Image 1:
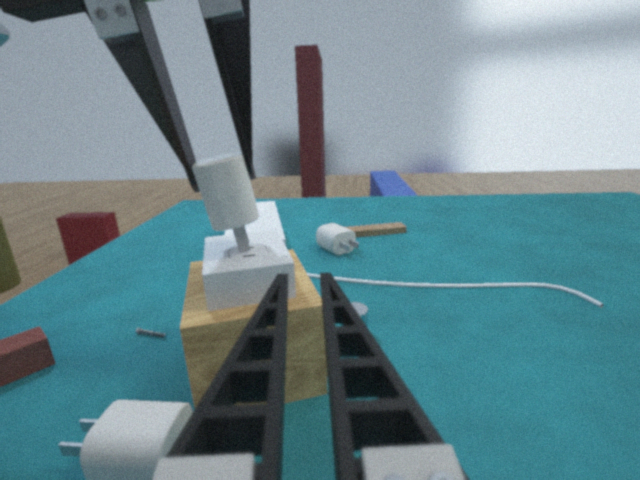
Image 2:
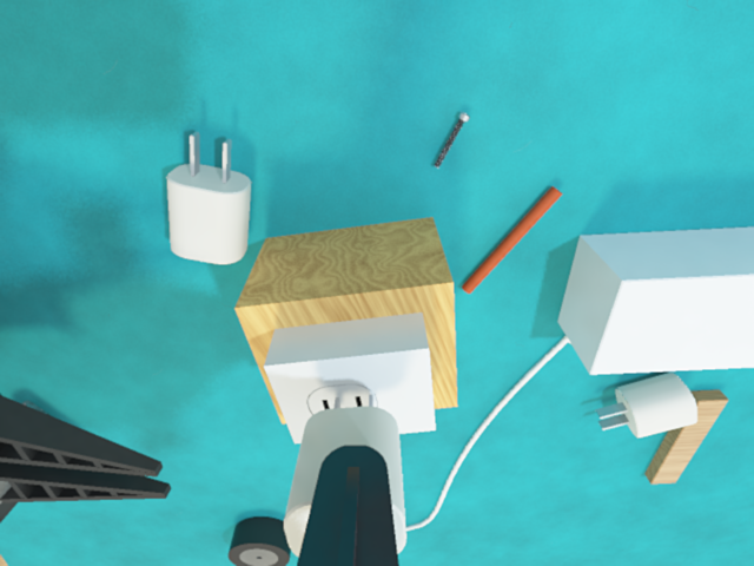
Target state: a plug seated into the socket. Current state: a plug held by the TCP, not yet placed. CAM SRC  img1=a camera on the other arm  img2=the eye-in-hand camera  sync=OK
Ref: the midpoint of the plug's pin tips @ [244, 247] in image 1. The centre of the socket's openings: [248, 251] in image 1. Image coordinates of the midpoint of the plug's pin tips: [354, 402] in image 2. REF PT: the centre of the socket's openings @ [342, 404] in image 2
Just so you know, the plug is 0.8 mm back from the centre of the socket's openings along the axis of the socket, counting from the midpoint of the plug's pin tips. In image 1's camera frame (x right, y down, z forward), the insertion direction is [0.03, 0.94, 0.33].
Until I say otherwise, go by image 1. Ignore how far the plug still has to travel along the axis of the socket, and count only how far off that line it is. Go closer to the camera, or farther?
Closer.
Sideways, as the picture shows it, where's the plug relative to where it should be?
Too far left
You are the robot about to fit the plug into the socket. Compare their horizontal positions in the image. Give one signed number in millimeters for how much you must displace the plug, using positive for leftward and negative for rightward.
-1.6 mm
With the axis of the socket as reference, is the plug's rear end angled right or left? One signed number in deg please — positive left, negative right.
10
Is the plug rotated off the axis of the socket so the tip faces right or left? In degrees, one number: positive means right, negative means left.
10
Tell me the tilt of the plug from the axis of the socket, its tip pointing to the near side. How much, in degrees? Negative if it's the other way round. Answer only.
0
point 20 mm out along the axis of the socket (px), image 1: [244, 217]
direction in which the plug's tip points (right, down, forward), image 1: [0.20, 0.91, 0.36]
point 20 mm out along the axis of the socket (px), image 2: [339, 451]
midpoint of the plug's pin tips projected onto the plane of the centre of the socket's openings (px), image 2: [355, 400]
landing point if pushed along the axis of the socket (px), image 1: [245, 248]
